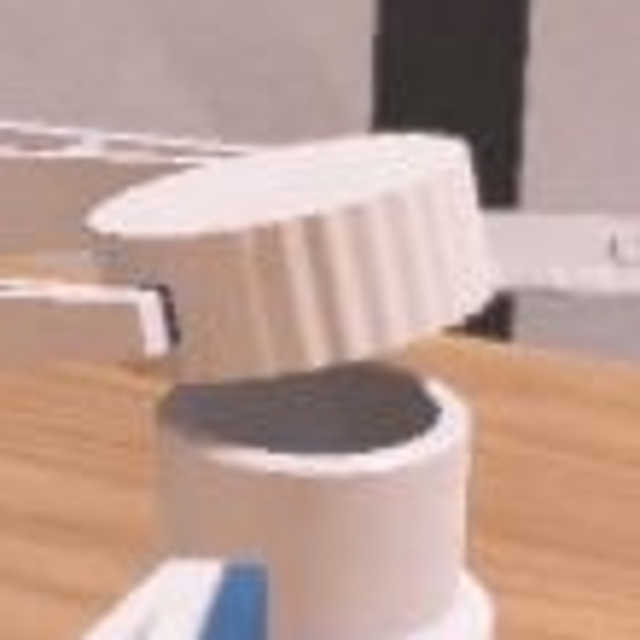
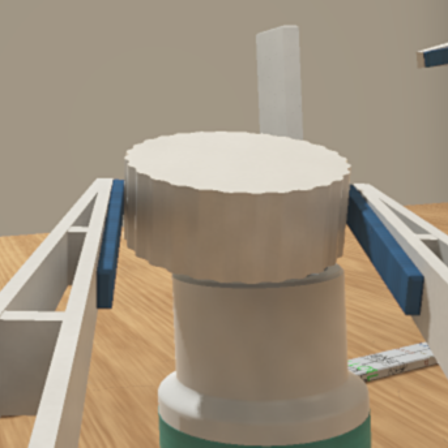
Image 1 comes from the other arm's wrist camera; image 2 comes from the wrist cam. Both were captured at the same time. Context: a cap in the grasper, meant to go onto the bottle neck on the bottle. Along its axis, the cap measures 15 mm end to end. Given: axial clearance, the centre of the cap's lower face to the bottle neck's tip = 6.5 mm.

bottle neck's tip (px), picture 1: (313, 407)
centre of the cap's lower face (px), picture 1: (305, 323)
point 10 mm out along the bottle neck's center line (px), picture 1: (316, 314)
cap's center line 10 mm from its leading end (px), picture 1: (286, 229)
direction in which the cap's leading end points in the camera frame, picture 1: [0.17, 0.95, 0.27]
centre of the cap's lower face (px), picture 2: (232, 237)
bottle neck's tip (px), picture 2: (256, 267)
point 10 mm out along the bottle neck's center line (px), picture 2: (254, 214)
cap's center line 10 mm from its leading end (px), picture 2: (235, 184)
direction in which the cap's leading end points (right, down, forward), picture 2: [-0.02, 0.97, 0.24]
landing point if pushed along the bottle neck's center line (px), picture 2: (234, 273)
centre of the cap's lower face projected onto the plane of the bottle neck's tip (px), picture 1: (304, 382)
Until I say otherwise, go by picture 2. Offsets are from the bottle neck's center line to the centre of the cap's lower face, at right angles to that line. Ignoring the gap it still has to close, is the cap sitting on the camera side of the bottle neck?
Yes
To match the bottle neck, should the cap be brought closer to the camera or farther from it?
Farther
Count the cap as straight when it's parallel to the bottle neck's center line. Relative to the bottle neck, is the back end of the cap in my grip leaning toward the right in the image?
Yes
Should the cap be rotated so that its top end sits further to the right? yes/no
no
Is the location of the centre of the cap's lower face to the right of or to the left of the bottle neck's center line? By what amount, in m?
0.004 m left
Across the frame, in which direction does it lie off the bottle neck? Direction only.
left
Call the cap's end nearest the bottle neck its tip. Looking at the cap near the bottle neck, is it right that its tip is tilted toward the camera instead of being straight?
No
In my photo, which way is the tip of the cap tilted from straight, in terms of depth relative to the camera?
Away from the camera
